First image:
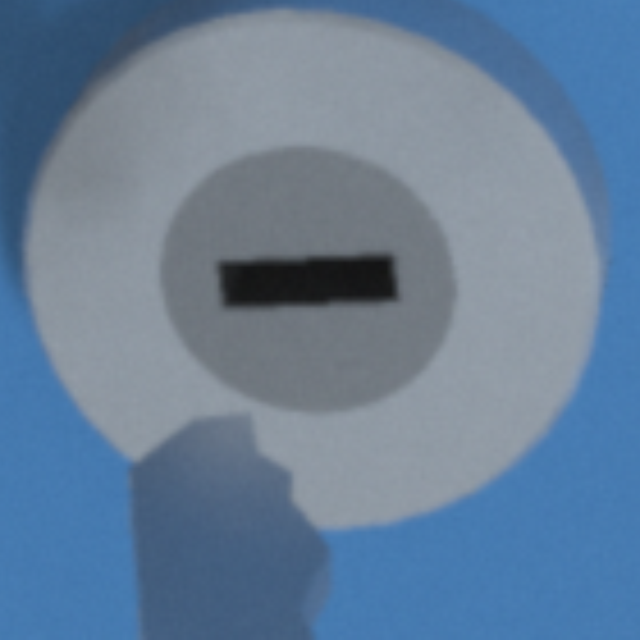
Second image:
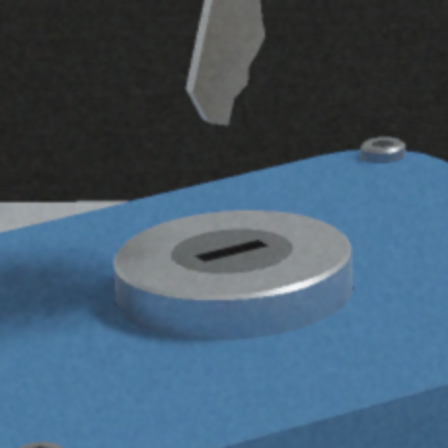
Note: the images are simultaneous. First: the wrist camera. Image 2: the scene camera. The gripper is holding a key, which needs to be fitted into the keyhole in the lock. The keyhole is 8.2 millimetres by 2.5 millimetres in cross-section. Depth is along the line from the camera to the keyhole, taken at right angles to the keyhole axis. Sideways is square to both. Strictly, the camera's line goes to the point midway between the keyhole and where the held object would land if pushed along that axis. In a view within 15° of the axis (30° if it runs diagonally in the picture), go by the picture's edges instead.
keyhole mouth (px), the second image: (231, 251)

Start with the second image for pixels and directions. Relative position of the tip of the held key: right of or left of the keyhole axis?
left

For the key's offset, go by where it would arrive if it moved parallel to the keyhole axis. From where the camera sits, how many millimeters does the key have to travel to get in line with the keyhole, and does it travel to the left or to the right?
1.0 mm, to the right
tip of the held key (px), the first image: (222, 437)
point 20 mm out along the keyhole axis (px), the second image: (222, 77)
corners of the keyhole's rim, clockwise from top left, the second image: (194, 256), (258, 240), (269, 246), (204, 262)

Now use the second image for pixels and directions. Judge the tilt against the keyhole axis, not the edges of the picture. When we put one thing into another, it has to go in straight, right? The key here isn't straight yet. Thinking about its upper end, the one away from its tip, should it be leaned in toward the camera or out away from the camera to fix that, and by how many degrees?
In toward the camera, 9 degrees.

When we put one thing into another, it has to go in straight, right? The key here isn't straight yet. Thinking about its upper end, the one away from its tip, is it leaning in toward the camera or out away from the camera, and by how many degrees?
Out away from the camera, 9 degrees.
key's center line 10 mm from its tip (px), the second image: (234, 31)
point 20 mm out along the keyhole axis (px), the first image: (201, 558)
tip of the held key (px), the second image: (215, 122)
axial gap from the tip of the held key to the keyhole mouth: 14.6 mm

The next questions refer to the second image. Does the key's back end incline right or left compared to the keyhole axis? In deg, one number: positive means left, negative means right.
-15

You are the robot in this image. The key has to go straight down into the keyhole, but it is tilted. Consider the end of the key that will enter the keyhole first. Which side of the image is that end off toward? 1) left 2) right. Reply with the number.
1
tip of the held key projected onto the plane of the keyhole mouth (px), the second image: (222, 247)
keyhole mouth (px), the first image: (308, 281)
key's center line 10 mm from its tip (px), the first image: (242, 580)

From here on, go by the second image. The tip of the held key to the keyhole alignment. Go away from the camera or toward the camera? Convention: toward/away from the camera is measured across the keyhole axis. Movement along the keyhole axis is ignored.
toward

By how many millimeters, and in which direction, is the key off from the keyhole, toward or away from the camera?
1.4 mm away from the camera
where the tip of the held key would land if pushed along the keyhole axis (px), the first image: (298, 247)

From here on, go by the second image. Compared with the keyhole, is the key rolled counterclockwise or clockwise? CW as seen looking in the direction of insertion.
clockwise
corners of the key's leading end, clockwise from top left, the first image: (193, 419), (250, 412), (251, 455), (193, 462)
